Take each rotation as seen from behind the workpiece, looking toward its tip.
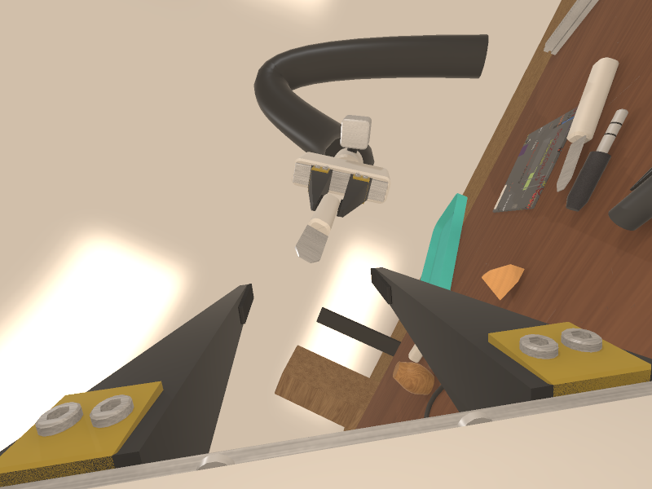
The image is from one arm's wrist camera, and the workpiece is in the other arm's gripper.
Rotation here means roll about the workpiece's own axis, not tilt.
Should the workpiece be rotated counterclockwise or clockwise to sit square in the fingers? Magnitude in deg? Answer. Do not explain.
clockwise, 18°

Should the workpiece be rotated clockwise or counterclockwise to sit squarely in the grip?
clockwise
